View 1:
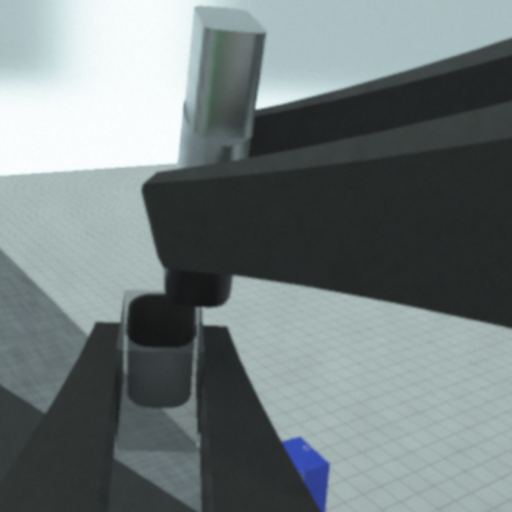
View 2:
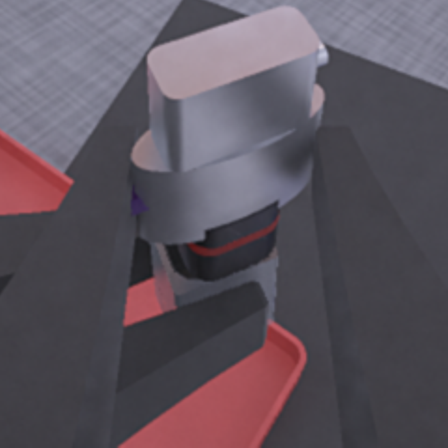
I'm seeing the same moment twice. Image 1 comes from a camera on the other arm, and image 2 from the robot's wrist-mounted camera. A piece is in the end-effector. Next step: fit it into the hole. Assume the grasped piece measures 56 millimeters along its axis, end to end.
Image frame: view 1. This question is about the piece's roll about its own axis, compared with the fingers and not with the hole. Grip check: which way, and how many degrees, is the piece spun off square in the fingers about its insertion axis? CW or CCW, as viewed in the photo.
CCW 25°
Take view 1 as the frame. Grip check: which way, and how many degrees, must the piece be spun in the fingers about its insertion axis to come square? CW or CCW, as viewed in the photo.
CW 25°
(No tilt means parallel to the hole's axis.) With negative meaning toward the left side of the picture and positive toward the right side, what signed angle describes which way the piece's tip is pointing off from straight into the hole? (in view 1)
-3°
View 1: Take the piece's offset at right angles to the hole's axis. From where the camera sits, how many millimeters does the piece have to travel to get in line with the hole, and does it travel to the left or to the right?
6.8 mm, to the left
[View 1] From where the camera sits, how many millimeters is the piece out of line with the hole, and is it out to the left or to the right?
6.8 mm, to the right
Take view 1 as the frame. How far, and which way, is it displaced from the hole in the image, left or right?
6.8 mm right
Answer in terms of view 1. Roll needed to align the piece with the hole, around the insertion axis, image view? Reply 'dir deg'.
cw 3
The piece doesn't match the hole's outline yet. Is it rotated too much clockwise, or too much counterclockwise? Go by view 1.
It's rotated too much counterclockwise.
